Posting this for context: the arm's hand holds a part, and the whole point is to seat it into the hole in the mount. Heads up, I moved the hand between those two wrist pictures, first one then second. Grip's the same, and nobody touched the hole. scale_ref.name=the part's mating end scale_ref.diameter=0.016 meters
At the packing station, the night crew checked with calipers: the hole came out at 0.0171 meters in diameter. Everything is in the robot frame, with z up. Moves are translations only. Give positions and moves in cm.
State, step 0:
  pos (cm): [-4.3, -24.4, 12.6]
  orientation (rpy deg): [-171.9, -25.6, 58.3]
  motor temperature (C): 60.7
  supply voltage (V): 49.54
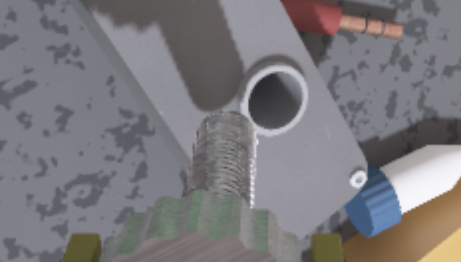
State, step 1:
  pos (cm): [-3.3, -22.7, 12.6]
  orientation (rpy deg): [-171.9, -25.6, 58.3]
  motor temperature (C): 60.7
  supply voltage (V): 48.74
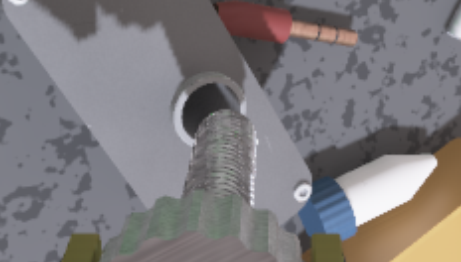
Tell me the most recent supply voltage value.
48.74 V

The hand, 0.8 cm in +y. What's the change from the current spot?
[0.0, 0.8, 0.0]

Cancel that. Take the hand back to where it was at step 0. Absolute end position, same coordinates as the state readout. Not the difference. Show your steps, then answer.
Now at [-3.3, -22.7, 12.6]
Move by [-1.0, -1.7, 0.0]
x: -3.3 - 1.0 = -4.3
y: -22.7 - 1.7 = -24.4
z: 12.6 + 0.0 = 12.6
Final answer: [-4.3, -24.4, 12.6]

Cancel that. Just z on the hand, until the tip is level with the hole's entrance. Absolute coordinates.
[-3.3, -22.7, 11.4]
